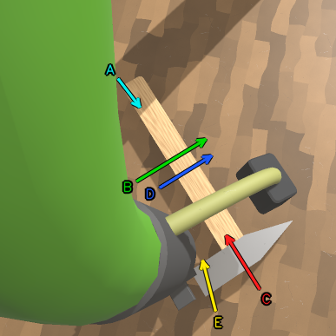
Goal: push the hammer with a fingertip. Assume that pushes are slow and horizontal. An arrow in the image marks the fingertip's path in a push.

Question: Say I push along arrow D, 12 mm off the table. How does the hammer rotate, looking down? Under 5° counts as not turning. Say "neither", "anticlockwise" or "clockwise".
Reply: clockwise
